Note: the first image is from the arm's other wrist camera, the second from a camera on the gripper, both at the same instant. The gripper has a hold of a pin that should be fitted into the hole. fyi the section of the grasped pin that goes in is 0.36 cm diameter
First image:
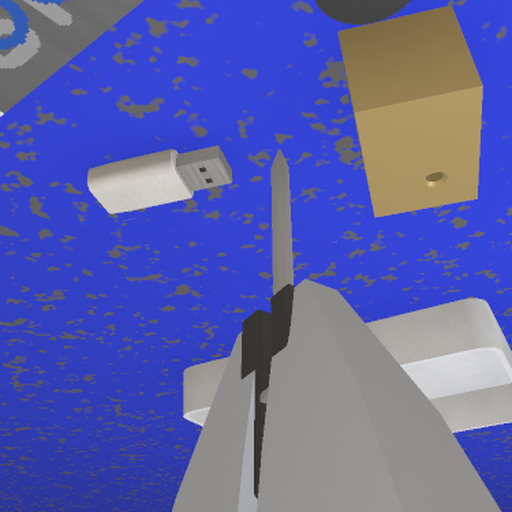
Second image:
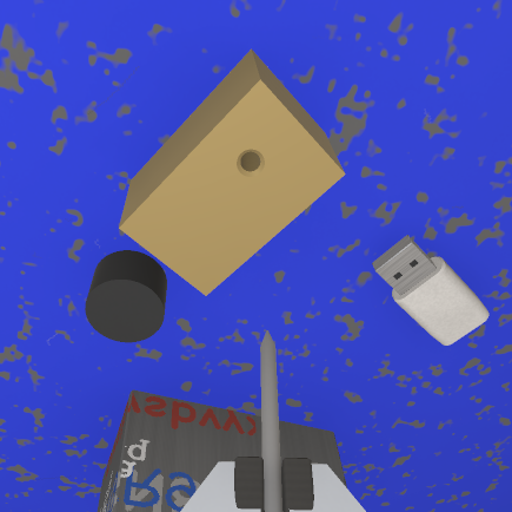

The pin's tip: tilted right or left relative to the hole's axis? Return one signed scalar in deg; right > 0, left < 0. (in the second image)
5
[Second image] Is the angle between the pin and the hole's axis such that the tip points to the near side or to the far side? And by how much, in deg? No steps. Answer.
Near side, 6°
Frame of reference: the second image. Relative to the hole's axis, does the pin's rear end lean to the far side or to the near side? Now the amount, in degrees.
Far side, 6°
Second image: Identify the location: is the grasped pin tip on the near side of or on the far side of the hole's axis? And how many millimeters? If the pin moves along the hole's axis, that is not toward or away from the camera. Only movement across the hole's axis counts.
Far side, 40 mm
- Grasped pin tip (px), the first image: (279, 150)
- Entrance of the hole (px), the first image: (435, 179)
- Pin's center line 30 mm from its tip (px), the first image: (282, 271)
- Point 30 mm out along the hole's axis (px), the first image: (470, 298)
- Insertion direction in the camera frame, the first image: [-0.06, -0.79, 0.61]
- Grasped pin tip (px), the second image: (267, 331)
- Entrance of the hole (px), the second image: (250, 163)
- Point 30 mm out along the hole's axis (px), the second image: (263, 238)
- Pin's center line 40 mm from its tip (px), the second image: (272, 480)
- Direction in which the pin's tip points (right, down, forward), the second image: [0.01, -0.72, 0.70]
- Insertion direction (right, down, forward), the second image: [-0.06, -0.63, 0.77]
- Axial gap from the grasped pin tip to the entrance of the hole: 2 mm
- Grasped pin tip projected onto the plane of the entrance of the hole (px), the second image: (266, 325)
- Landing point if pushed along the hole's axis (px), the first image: (278, 141)
